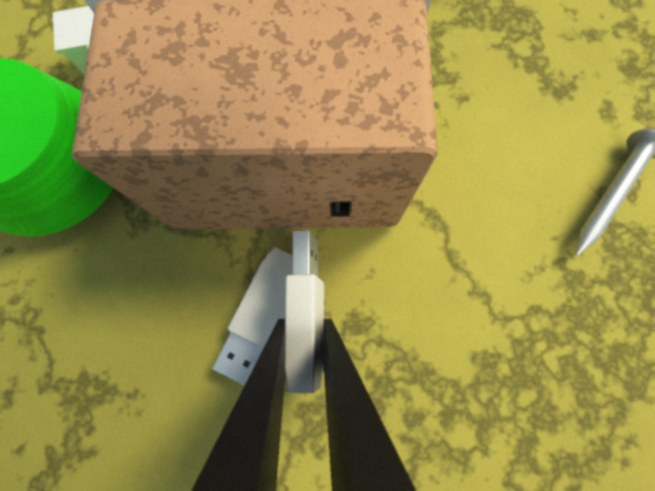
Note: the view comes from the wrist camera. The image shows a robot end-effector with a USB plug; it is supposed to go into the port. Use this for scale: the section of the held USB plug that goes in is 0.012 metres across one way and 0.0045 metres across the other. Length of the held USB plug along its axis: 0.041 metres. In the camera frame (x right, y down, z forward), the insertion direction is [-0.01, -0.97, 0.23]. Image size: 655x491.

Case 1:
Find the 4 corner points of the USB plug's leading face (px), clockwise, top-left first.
(292, 230), (309, 229), (317, 240), (302, 241)
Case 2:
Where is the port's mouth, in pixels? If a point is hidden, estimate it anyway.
(340, 209)
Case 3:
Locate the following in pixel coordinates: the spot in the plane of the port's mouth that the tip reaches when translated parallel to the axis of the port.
(306, 209)
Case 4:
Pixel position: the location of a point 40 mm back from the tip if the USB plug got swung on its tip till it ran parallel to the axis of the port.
(304, 387)
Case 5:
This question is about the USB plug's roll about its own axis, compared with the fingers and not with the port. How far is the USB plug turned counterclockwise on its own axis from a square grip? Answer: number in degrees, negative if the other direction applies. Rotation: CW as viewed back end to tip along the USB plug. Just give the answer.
13
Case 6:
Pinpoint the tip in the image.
(305, 235)
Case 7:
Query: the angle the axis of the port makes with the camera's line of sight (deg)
71 degrees
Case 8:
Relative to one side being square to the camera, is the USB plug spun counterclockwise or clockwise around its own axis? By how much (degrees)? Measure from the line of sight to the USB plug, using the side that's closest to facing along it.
Counterclockwise, 13 degrees
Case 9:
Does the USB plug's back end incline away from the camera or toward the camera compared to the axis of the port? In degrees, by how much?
0 degrees
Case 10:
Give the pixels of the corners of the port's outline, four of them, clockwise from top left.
(332, 202), (349, 201), (348, 215), (332, 216)
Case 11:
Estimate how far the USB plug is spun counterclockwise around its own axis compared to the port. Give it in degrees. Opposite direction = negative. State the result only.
9
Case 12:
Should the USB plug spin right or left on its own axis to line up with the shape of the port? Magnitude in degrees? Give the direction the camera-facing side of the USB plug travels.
Right, 9 degrees
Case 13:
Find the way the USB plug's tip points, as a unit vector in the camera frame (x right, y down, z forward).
[-0.01, -0.97, 0.23]
